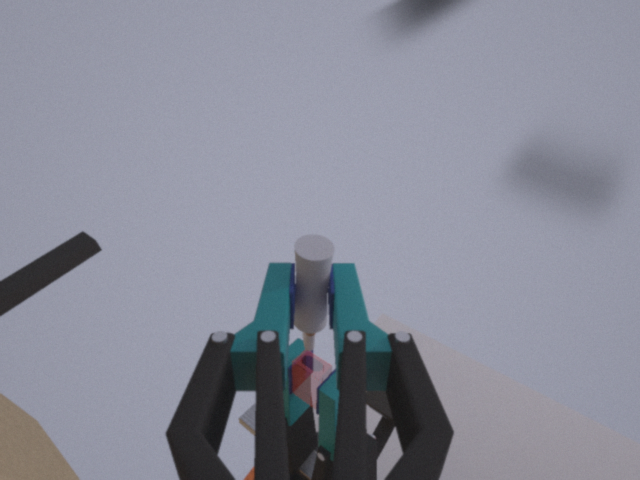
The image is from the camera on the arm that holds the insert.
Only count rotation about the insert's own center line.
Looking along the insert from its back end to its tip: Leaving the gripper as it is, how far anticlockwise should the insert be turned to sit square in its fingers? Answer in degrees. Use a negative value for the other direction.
-10
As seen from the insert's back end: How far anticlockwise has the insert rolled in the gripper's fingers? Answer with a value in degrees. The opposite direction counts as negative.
10
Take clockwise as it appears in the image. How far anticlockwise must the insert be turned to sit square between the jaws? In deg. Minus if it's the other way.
-10
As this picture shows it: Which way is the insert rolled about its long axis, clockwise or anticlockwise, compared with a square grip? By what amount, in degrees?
Anticlockwise, 10 degrees
